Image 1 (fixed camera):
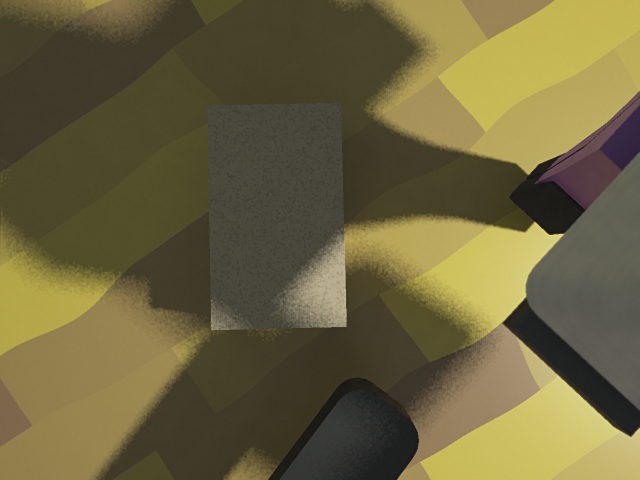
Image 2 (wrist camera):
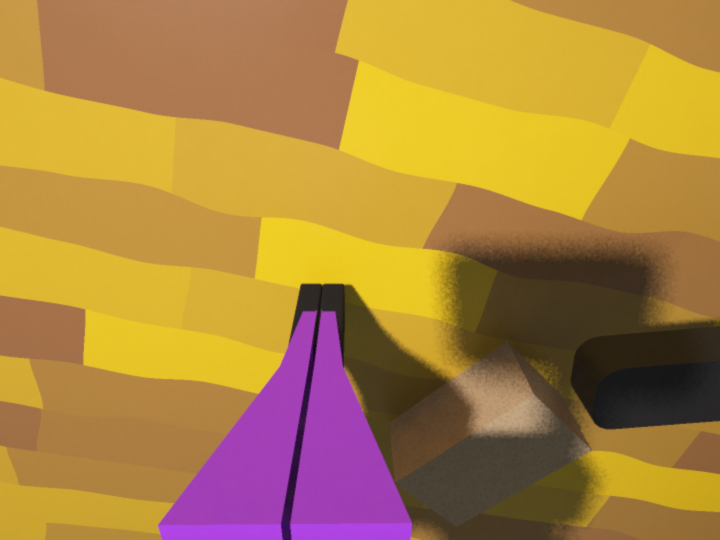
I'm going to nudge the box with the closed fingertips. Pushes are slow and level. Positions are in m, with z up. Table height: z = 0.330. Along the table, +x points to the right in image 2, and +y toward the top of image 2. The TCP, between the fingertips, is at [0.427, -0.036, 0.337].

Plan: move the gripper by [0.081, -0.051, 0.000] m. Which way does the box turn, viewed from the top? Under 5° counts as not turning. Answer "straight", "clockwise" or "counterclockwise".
clockwise

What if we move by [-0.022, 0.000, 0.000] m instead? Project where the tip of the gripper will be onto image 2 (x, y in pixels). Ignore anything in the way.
[259, 305]

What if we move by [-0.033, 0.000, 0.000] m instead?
[229, 305]
